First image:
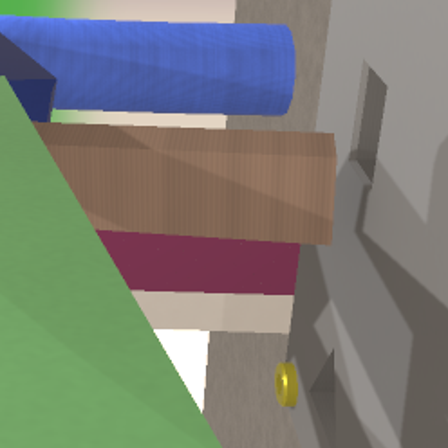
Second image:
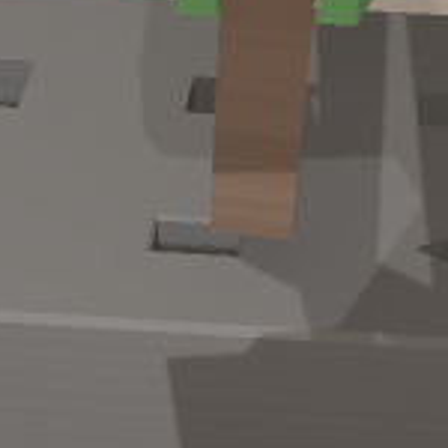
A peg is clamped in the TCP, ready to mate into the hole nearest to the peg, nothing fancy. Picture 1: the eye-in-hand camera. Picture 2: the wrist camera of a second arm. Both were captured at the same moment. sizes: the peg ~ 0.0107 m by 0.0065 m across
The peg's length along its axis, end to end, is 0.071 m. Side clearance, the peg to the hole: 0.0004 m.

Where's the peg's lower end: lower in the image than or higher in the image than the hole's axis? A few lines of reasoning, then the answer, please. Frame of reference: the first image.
Tip at (332, 188), hole at (366, 126)
Gap along the axis ≈ 2.9 mm
Pushed straight in, it lands at (359, 189)
Its miss has a component of 63.5 px down in the image
Scale that way ≈ 9.1 px/mm
Offset = 63.5 / 9.1 = 7.0 mm
=> Lower
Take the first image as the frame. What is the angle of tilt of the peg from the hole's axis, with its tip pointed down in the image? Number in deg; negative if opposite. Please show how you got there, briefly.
Tip at (332, 188)
20 mm back along its center line: (150, 179)
If it were straight, that would be at (150, 184)
The difference has a component of 4.4 px up in the image
At about 8.74 px/mm, that's 4.4 / 8.74 = 0.5 mm
Its rear end leans asin(0.5 / 20) = 1° that way, so its tip points down in the image
=> 1
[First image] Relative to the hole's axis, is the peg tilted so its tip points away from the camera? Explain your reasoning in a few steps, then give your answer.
If it were straight, the peg would be seen about 74° from end-on
It's seen about 86° from end-on
Its rear end leans 86 - 74 = 12° away from the camera, so its tip points towards the camera
=> No
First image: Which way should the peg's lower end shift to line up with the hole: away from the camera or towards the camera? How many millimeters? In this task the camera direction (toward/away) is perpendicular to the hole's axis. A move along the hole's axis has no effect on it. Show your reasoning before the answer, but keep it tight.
The first image: tip at (332, 188), hole at (366, 126)
The second image: tip at (252, 217), hole at (196, 235)
Let g be the gap along the axis, d the offset away from the first image's camera, and s the offset downward in the first image
s ≈ 7.0 mm
In the first image it looks 3.5 mm out along the axis: 0.95 g + 0.3 d - 0.01 s = 3.5
In the second image it looks 2.3 mm out along the axis: 0.81 g - 0.55 d + 0.18 s = 2.3
Solving: g = 3.0 mm, d = 2.5 mm
=> 2.5 mm towards
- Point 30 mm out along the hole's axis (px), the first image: (89, 121)
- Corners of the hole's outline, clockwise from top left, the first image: (364, 65), (384, 89), (369, 188), (350, 159)
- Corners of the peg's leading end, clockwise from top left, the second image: (214, 194), (294, 203), (290, 239), (209, 230)
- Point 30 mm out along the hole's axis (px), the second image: (192, 32)
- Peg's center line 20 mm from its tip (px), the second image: (260, 105)
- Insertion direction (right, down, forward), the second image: [-0.05, 0.75, 0.66]
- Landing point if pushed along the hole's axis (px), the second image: (252, 235)
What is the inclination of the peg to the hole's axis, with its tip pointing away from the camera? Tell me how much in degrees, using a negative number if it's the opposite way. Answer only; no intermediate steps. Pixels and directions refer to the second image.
12
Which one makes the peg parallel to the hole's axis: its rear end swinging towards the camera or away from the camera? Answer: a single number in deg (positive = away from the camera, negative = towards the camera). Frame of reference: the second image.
12
